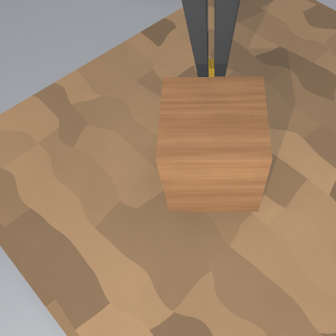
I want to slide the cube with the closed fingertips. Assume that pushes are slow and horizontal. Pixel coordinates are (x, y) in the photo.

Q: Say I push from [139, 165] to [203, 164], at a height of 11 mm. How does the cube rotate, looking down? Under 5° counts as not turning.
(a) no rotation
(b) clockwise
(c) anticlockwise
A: a
